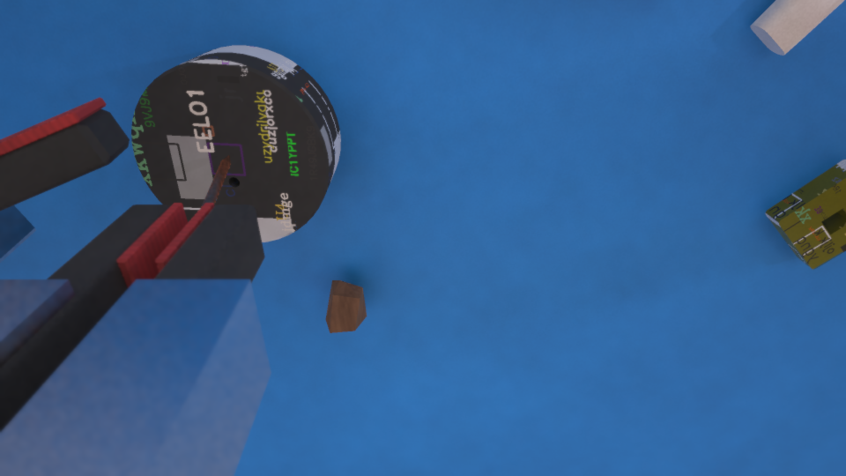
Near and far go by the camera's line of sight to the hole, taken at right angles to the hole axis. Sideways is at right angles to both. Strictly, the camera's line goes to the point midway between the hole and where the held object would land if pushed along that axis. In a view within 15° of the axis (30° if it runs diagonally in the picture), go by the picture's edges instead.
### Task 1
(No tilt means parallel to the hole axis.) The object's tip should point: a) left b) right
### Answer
b
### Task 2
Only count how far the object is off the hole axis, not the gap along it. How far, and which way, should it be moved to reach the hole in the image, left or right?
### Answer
6.5 mm right
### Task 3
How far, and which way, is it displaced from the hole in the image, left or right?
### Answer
6.5 mm left
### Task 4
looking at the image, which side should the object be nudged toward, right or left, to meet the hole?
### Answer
right
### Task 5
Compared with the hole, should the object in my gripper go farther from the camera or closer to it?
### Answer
It should go farther from the camera.
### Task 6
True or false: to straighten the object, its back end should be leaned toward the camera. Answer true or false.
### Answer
true
